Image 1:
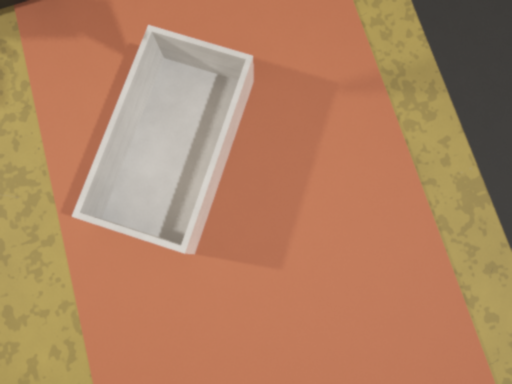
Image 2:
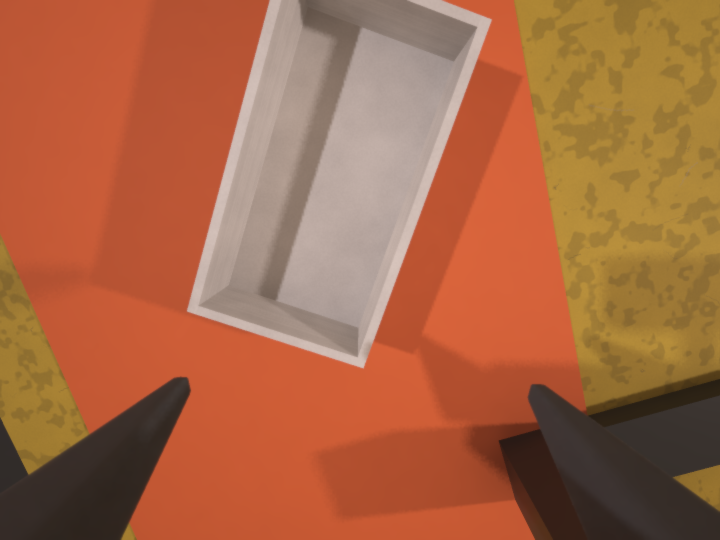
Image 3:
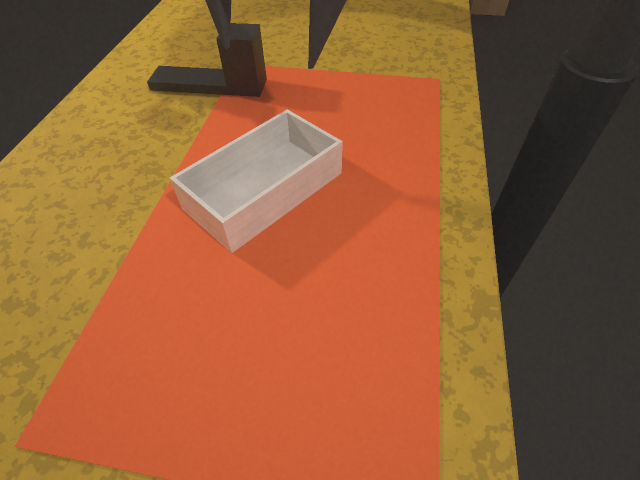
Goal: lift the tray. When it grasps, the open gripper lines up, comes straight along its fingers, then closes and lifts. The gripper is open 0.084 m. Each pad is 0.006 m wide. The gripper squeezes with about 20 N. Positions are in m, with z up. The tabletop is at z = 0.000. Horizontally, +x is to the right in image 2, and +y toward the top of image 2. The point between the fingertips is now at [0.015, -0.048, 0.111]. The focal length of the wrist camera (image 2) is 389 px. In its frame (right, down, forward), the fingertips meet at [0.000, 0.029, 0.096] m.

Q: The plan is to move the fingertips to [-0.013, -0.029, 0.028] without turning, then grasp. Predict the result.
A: A finger hits the tray on the way in.

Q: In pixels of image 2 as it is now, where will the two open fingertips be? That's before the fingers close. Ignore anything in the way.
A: [204, 255] and [392, 258]

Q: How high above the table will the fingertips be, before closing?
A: 0.028 m

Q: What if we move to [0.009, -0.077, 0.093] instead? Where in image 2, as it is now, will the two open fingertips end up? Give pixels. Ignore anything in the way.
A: [202, 442] and [477, 448]

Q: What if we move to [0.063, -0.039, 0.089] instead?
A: [379, 323] and [663, 328]
